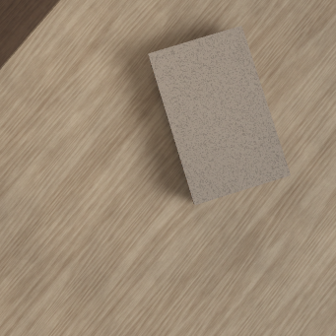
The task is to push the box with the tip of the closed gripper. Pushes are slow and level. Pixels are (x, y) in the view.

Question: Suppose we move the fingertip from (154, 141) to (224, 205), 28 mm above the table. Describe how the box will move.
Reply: It slides, and turns counterclockwise by about 15° (seen from above).
